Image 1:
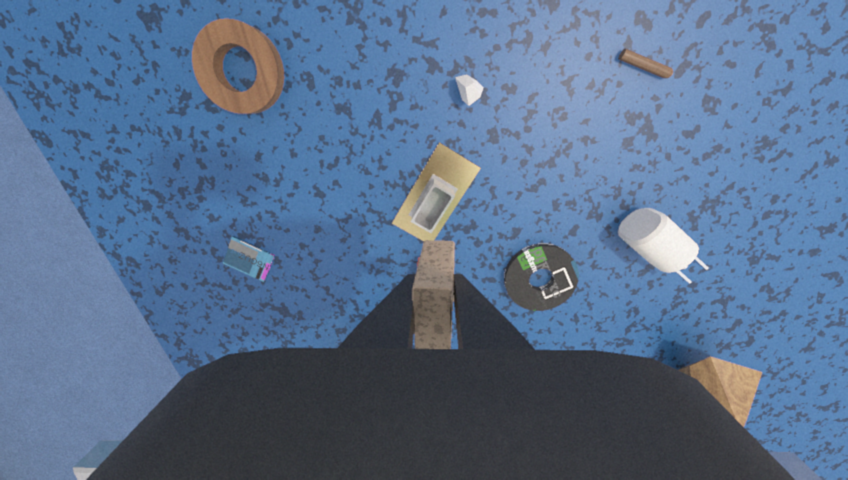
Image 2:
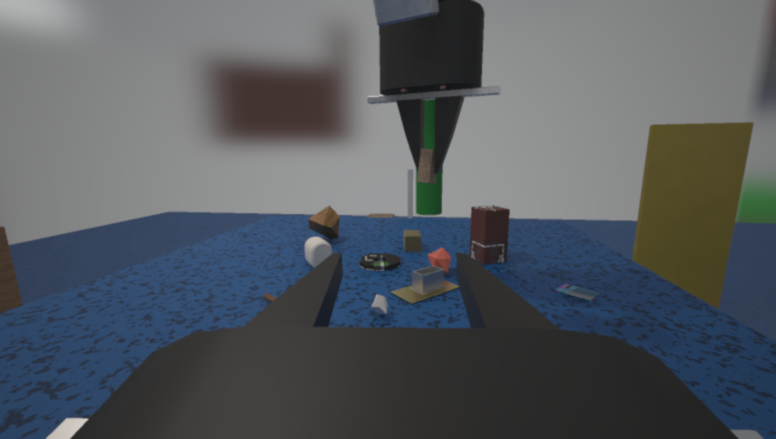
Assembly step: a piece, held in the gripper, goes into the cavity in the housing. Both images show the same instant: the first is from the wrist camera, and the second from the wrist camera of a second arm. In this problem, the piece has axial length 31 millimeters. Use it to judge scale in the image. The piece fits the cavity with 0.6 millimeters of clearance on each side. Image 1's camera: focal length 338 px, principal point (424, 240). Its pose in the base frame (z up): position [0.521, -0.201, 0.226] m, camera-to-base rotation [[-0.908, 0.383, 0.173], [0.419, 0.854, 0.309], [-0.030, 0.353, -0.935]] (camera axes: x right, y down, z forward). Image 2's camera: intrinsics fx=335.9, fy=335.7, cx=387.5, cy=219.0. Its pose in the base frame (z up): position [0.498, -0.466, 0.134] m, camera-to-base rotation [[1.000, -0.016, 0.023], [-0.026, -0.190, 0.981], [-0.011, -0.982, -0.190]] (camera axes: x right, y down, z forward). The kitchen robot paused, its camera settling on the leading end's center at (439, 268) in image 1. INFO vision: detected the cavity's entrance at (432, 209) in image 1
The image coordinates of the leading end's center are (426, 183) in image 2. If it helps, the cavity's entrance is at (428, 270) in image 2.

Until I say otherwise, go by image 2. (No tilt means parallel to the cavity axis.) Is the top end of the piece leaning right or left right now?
Right
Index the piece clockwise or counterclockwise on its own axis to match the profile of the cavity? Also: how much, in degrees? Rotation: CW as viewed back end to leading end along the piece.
clockwise, 31°
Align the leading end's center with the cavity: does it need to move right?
yes
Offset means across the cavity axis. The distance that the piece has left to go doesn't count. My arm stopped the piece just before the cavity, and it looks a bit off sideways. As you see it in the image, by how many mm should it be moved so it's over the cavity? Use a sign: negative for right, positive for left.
-3 mm
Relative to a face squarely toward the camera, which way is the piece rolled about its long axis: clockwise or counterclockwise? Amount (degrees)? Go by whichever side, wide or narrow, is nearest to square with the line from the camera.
clockwise, 16°
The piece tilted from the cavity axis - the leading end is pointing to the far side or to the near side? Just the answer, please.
near side
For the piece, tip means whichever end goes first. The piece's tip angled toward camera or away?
toward
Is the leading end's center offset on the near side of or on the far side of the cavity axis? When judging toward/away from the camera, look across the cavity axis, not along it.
far side
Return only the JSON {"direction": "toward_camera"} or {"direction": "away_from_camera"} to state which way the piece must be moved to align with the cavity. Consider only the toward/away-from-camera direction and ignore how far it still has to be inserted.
{"direction": "toward_camera"}
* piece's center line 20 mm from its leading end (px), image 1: (434, 300)
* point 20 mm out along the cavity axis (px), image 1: (432, 218)
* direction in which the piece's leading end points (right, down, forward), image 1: [0.11, -0.45, 0.88]
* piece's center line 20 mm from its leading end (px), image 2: (429, 161)
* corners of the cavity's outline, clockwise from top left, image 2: (414, 271), (433, 266), (442, 269), (423, 275)
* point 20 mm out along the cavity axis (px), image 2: (428, 251)
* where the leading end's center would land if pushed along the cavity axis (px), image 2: (425, 270)
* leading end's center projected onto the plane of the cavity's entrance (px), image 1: (437, 209)
